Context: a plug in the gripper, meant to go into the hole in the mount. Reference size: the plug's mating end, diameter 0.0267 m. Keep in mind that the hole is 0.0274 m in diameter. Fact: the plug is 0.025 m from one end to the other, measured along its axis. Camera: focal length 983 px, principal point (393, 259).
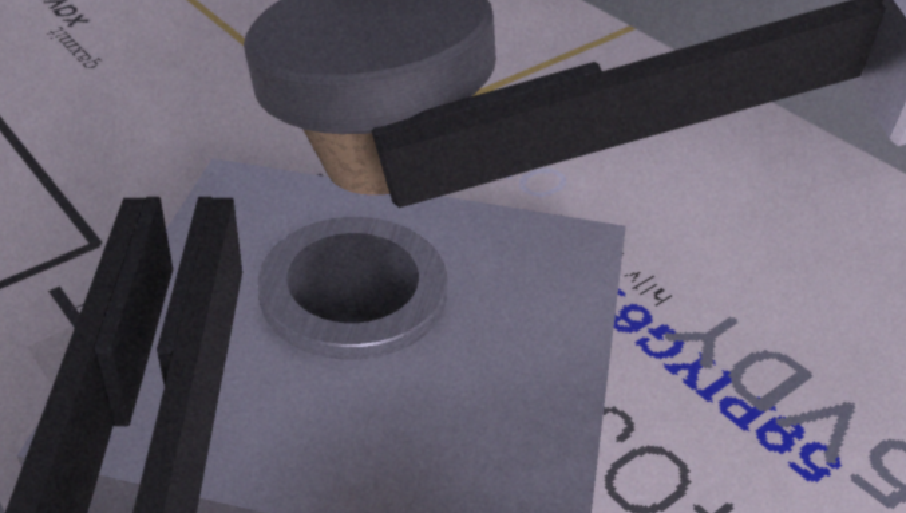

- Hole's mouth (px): (352, 275)
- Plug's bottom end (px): (387, 159)
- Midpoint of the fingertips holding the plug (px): (353, 65)
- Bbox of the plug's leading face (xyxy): [326, 127, 449, 194]
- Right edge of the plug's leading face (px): (449, 152)
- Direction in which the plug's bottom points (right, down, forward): [0.12, 0.79, 0.61]
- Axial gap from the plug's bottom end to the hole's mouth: 43.6 mm
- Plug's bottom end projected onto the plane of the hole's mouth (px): (386, 342)
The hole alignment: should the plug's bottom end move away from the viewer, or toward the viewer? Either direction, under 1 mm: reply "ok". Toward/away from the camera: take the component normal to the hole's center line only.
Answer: Away
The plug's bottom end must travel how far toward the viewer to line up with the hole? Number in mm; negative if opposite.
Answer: -18.9
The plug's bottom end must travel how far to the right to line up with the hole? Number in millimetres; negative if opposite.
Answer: -6.6
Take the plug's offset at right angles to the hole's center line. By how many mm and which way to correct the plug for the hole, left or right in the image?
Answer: 6.6 mm left
